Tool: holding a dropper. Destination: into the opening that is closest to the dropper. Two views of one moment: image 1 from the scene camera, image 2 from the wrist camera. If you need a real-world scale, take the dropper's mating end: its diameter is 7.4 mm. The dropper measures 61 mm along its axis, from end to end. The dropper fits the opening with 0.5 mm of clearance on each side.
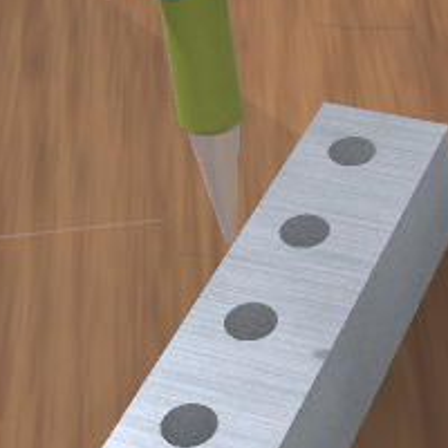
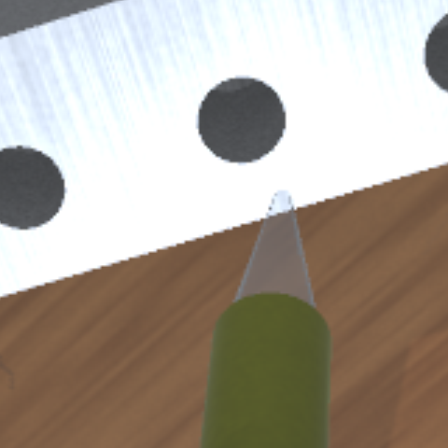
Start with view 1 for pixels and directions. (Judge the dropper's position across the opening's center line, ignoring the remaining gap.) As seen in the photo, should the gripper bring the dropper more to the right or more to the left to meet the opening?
It should bring it more to the right.
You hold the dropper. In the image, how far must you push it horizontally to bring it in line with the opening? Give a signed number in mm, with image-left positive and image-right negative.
-1 mm
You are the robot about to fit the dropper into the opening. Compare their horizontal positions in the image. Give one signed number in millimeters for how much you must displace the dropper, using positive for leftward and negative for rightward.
-1 mm
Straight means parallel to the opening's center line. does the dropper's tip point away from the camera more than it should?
no
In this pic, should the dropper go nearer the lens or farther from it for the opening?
Farther
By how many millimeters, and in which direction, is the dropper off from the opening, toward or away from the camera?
2 mm toward the camera
